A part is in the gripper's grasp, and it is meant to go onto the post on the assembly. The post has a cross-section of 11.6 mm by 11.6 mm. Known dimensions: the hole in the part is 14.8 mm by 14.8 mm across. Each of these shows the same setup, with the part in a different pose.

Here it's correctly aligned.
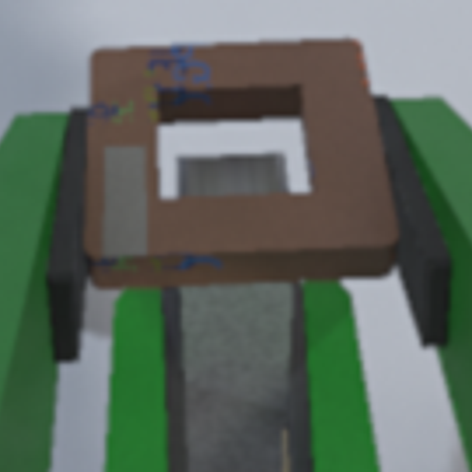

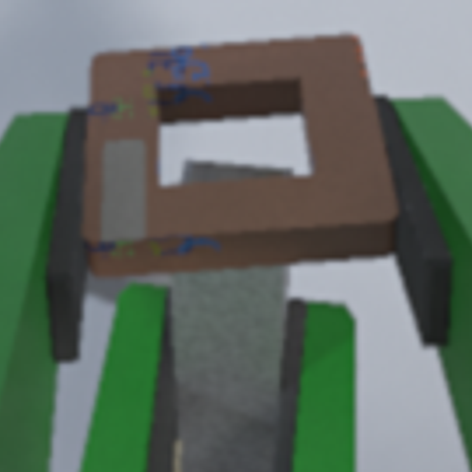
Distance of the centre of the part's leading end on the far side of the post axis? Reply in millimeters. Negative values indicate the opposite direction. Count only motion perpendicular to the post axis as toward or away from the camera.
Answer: 1.4
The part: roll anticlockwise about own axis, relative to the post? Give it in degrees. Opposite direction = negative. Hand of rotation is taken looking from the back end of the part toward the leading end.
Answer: 10
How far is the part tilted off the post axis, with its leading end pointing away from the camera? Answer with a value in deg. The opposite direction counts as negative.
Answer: -5
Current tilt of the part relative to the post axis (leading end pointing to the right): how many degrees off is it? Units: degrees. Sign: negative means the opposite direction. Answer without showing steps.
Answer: 3
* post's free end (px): (232, 197)
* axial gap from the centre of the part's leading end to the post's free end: 3.0 mm

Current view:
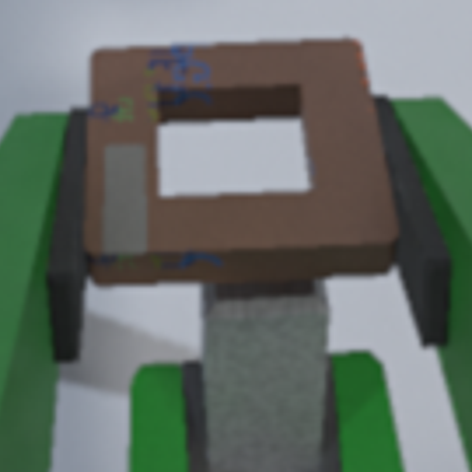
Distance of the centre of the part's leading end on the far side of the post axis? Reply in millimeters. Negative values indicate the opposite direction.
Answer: 11.2
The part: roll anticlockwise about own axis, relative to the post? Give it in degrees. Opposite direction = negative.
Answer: -2
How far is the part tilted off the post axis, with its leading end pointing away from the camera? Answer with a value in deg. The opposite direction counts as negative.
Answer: 0
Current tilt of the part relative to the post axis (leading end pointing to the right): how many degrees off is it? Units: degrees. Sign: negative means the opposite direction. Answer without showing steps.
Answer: 0
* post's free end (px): (261, 260)
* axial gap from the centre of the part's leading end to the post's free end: 0.2 mm

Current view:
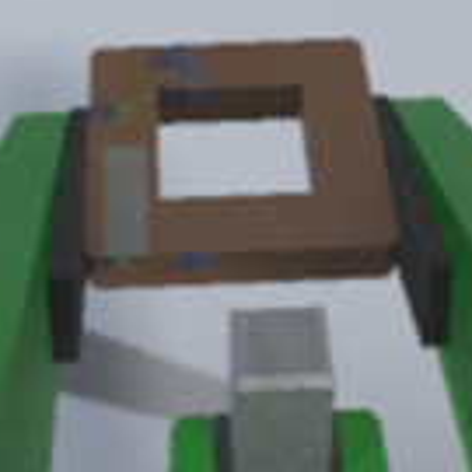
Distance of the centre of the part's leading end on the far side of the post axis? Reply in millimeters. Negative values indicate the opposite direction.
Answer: -1.2
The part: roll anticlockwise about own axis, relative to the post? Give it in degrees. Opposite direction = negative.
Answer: 0
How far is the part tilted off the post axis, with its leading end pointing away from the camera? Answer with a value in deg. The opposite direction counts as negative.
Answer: 0
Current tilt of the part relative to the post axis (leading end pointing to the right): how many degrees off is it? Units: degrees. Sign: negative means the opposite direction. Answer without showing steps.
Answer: 0
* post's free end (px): (281, 341)
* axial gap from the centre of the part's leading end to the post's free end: 29.7 mm

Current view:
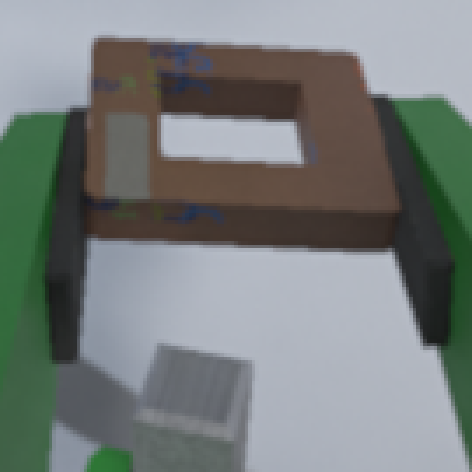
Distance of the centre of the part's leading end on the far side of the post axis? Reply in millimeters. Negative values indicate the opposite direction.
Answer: 3.2
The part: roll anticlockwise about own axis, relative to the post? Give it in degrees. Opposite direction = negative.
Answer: 15
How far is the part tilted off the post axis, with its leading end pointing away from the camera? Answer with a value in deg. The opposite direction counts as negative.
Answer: -7
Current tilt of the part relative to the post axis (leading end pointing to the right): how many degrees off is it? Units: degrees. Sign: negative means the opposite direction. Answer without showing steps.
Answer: -4
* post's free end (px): (194, 383)
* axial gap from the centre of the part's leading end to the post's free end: 31.3 mm

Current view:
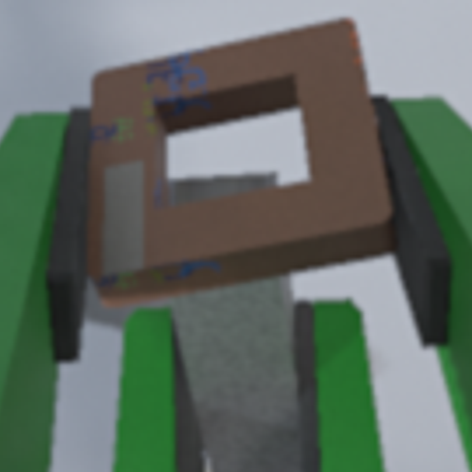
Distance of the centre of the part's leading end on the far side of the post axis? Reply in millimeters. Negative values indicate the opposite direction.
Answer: 1.9
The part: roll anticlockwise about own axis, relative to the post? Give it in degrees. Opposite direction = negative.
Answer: 4
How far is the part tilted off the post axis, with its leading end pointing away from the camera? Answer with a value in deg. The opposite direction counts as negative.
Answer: -1
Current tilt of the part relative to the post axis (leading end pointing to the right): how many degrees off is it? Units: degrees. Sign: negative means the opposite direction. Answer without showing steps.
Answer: 7
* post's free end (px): (219, 209)
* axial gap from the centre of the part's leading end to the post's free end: 2.7 mm

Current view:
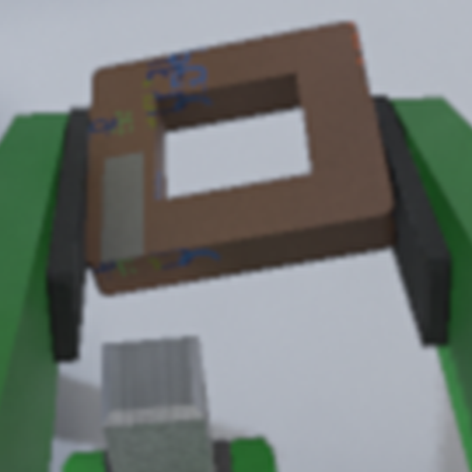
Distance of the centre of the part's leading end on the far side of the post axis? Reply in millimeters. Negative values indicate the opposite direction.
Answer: 1.7
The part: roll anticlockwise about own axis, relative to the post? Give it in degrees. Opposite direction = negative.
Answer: -1
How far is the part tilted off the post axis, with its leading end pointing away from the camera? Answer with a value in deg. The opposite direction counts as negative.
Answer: -3
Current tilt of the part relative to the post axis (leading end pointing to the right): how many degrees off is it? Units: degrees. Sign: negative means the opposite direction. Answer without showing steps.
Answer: 7
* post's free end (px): (151, 373)
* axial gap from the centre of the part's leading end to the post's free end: 29.7 mm

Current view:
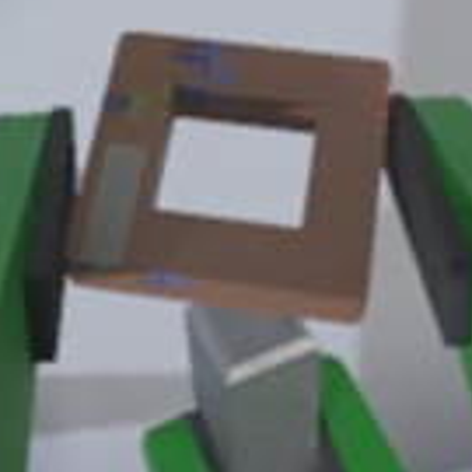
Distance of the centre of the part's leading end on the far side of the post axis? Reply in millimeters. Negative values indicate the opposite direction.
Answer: 1.0
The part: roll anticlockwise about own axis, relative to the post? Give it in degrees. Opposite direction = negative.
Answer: -34
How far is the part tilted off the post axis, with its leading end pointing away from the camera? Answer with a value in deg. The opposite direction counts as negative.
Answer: 5
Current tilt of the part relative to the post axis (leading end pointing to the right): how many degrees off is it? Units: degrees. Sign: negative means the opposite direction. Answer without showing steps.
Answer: -2
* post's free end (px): (249, 321)
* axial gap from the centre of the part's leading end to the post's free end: 23.1 mm
